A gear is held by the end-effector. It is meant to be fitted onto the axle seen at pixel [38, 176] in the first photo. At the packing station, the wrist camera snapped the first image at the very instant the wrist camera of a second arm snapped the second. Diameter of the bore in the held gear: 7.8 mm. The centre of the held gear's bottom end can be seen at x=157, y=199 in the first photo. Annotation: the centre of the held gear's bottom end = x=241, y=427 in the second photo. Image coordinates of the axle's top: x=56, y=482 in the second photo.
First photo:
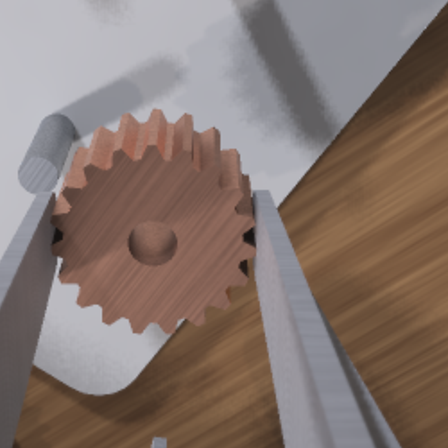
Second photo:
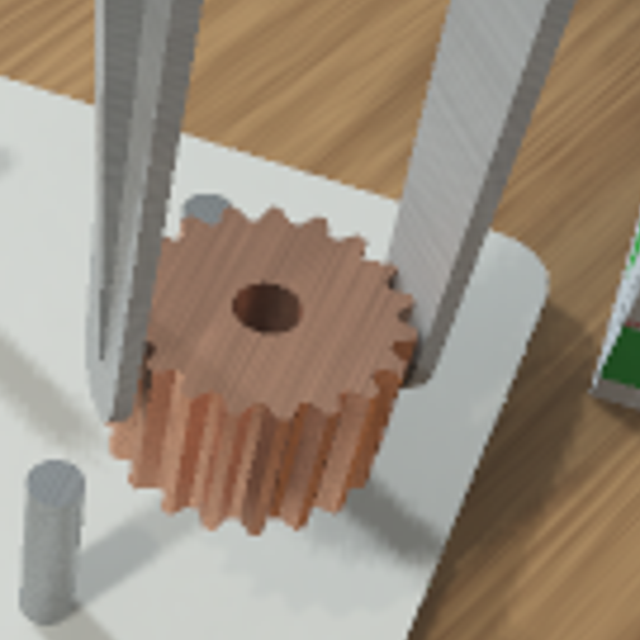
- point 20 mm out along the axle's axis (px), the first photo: x=18, y=221
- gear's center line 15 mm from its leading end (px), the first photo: x=153, y=234
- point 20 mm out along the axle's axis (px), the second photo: x=65, y=365
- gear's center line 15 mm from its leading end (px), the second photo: x=262, y=333
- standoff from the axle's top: 6.9 mm
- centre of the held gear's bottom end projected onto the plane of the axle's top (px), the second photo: x=232, y=466
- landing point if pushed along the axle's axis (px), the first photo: x=159, y=184
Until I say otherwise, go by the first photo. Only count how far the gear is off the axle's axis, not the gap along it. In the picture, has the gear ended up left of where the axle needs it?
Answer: No
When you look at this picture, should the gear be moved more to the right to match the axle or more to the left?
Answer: left
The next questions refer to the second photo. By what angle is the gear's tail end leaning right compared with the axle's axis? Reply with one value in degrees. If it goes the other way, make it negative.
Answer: 0
